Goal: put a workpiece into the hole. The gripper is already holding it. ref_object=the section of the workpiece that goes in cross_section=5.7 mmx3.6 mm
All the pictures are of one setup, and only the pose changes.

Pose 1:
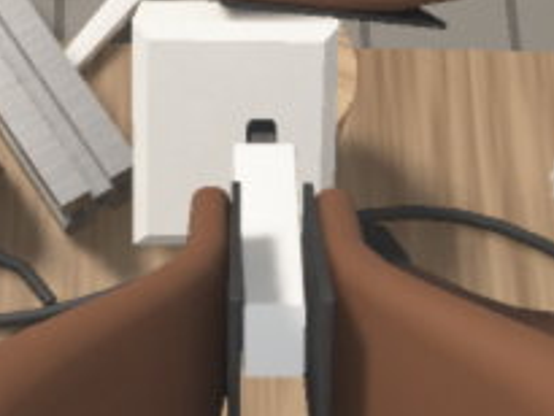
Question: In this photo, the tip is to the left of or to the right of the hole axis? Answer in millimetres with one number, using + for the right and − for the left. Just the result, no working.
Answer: 0.0

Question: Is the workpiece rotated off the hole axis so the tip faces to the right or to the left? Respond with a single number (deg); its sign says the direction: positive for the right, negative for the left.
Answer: 0

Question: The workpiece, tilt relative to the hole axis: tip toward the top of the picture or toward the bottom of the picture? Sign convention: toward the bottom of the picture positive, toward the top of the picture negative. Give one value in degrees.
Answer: 0

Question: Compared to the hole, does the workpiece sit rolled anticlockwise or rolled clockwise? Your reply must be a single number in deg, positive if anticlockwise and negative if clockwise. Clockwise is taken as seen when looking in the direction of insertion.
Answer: 0
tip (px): (262, 152)
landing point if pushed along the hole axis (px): (261, 140)
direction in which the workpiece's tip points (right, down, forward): [-0.01, -0.26, 0.97]

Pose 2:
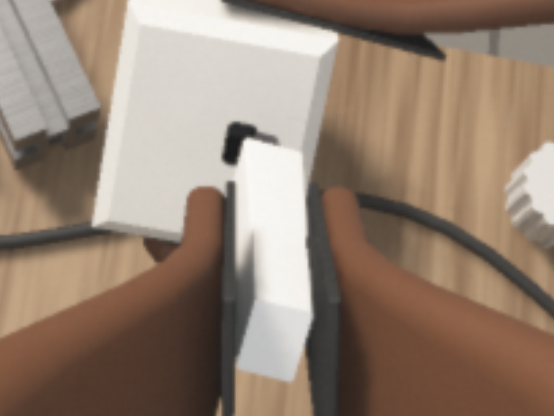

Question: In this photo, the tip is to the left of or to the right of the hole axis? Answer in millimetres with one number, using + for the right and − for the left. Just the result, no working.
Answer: 3.2

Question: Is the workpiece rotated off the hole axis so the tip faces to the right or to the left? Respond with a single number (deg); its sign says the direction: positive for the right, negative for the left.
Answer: -1

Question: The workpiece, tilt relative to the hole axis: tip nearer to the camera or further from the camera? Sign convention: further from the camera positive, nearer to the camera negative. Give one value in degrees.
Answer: 3

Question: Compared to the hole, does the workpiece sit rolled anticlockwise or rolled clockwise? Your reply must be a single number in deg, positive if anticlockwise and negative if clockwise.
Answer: -5
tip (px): (262, 152)
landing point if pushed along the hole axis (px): (262, 149)
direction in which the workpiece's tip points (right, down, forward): [-0.01, -0.26, 0.97]

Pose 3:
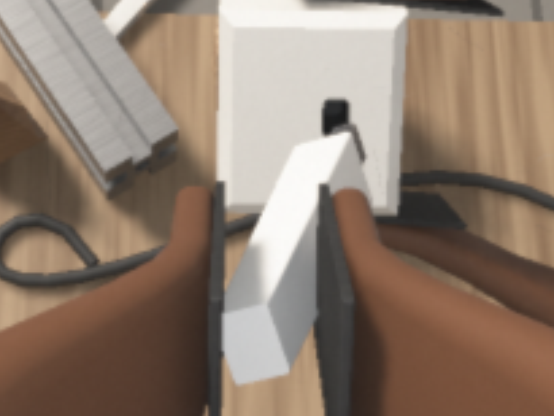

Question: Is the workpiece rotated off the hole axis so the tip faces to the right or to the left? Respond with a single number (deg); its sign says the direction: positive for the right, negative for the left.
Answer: 12

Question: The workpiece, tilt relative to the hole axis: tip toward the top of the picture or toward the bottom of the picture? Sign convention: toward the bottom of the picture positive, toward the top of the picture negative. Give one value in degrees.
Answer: 0

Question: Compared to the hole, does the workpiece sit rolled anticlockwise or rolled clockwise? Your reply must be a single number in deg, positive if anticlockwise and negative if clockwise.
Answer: 20
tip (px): (349, 143)
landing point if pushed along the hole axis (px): (335, 94)
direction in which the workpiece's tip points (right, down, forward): [0.20, -0.29, 0.94]

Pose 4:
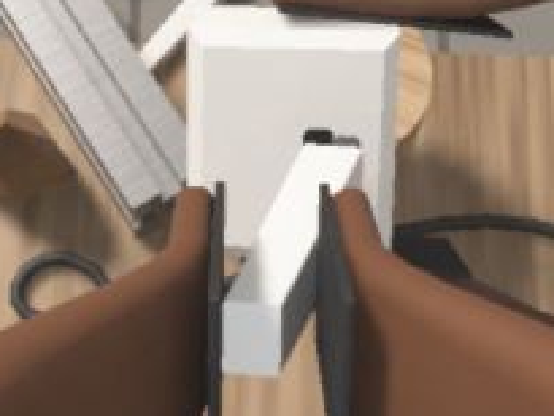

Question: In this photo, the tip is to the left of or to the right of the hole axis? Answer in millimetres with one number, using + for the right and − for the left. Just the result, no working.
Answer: 4.0

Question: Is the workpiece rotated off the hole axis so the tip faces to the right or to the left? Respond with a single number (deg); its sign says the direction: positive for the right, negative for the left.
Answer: 8

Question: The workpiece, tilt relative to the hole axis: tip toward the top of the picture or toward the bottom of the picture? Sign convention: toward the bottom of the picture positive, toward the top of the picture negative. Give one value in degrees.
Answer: 0

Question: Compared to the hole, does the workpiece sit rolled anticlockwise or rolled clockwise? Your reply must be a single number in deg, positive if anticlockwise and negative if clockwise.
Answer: 0
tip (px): (347, 155)
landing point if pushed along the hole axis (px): (347, 151)
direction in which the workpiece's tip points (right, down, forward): [0.20, -0.25, 0.95]

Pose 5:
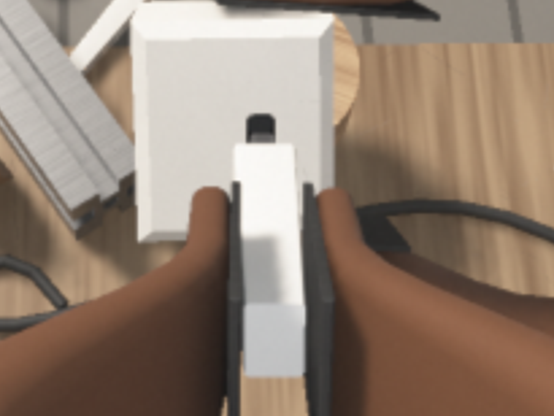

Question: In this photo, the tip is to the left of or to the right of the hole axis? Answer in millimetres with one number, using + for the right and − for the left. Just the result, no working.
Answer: 0.1

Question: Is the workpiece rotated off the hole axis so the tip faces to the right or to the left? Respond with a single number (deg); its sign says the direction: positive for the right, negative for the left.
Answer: 0

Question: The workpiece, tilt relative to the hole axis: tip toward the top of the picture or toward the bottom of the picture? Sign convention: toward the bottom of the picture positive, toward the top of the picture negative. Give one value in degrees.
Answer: 0

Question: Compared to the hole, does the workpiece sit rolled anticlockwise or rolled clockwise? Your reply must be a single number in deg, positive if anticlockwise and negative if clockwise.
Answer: -2
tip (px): (262, 153)
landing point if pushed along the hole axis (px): (261, 135)
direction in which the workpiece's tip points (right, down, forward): [-0.01, -0.26, 0.97]

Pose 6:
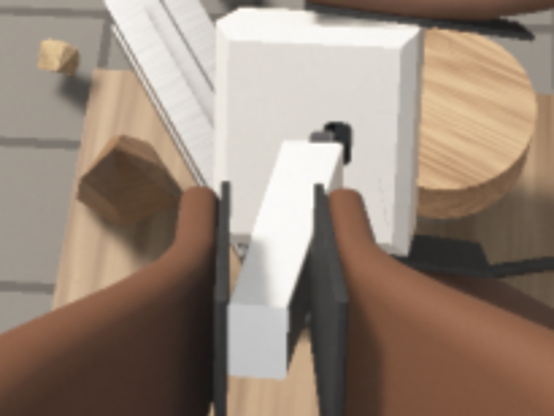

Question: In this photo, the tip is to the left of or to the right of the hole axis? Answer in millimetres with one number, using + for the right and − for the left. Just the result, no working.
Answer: -0.9

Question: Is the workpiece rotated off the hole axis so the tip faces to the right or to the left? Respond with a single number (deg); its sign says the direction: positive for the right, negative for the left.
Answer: -2

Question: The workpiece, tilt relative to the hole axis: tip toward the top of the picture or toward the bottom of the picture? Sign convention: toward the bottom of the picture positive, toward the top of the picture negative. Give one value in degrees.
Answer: -3

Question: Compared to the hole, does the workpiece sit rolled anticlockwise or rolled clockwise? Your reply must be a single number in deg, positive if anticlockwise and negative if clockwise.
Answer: 0
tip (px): (322, 150)
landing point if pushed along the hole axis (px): (331, 137)
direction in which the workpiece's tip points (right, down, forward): [0.14, -0.27, 0.95]

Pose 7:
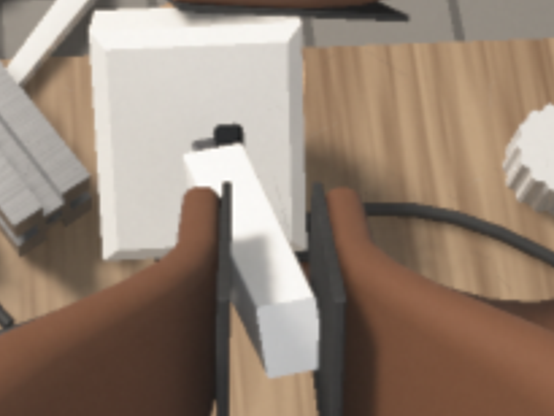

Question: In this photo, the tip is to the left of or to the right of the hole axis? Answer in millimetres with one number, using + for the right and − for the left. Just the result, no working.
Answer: -3.3

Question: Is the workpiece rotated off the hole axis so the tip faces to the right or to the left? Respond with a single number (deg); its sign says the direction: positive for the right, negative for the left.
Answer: -5

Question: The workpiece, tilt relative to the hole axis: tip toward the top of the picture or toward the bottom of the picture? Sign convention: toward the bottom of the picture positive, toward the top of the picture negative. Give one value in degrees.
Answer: 0

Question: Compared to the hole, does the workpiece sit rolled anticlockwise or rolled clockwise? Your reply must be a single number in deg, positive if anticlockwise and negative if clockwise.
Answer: 7
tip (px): (205, 158)
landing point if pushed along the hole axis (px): (205, 153)
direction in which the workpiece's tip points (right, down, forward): [-0.14, -0.25, 0.96]

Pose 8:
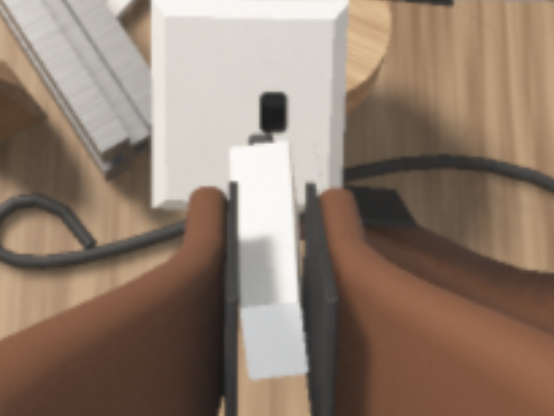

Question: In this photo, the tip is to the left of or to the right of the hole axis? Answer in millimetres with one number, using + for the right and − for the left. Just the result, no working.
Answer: -1.2

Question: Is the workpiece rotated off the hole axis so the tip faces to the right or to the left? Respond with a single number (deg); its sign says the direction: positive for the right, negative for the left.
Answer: -2

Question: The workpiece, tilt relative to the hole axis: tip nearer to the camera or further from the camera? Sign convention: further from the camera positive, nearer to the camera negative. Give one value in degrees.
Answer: 3

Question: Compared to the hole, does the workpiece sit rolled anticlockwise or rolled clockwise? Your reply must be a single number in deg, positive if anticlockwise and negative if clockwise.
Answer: 8
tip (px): (262, 152)
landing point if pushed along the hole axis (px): (265, 116)
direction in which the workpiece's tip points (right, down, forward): [-0.01, -0.26, 0.97]
